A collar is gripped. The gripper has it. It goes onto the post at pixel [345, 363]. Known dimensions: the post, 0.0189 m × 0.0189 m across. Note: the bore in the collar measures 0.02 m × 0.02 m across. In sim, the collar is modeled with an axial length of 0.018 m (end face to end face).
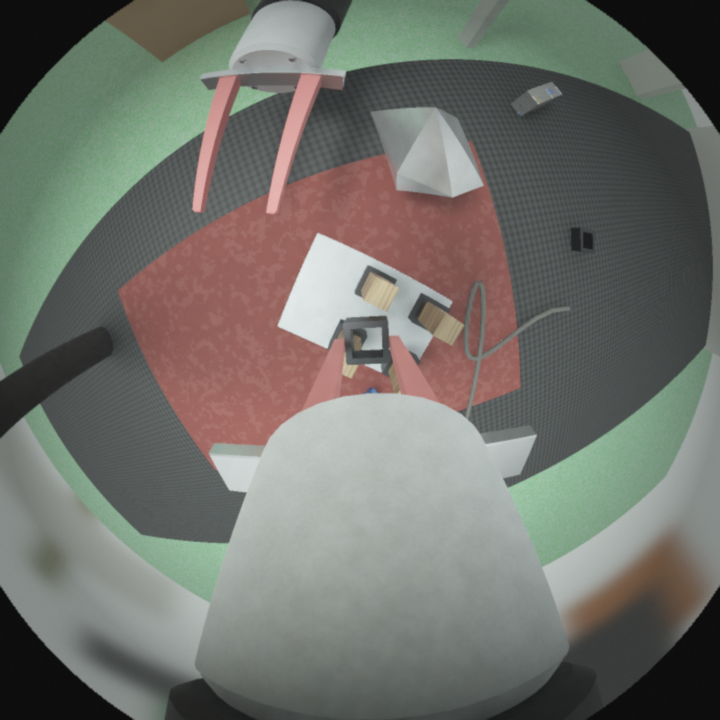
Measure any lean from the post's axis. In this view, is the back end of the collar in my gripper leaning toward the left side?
Yes
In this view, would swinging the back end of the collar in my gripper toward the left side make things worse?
Yes
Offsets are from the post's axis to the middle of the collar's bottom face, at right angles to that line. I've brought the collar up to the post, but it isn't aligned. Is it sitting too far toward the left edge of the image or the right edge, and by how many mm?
The right edge, 16.4 mm
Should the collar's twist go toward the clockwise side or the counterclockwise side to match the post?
clockwise
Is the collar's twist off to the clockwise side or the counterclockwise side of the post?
counterclockwise
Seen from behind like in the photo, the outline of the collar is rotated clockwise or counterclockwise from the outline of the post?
counterclockwise
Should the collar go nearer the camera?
No
